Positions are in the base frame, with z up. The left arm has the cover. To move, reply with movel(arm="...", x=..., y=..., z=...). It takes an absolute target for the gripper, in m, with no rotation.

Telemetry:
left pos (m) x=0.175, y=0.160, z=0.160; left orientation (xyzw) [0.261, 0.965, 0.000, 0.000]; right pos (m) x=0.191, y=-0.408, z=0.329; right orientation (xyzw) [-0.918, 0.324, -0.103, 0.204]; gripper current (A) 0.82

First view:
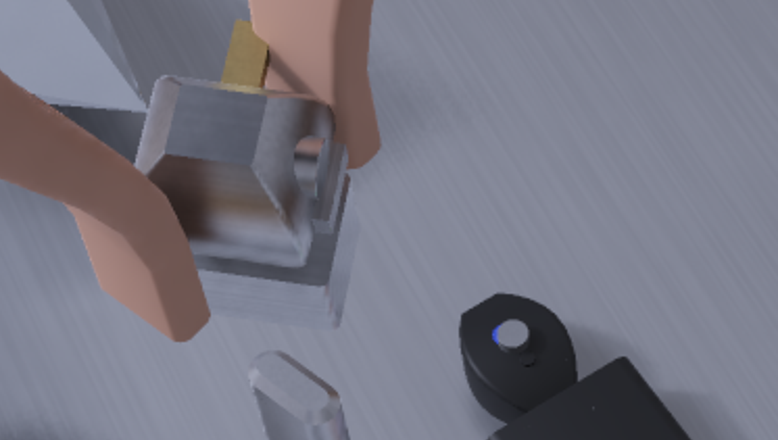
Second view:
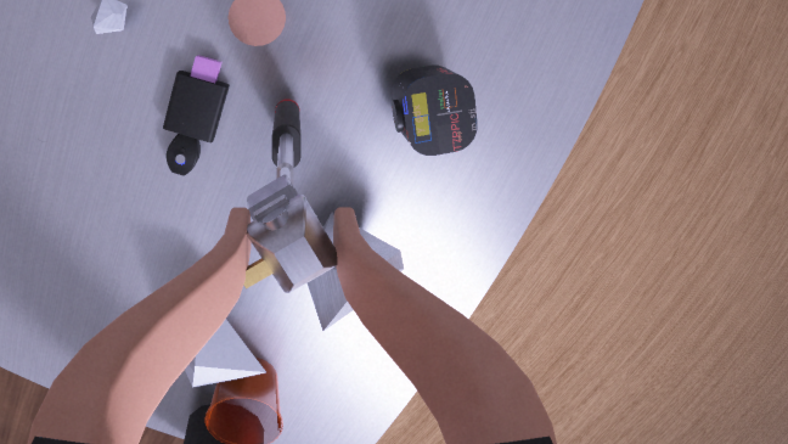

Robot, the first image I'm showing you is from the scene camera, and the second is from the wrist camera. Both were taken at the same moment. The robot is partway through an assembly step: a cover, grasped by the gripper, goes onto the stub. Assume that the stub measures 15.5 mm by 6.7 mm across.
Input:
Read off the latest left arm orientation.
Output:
[0.261, 0.965, 0.000, 0.000]
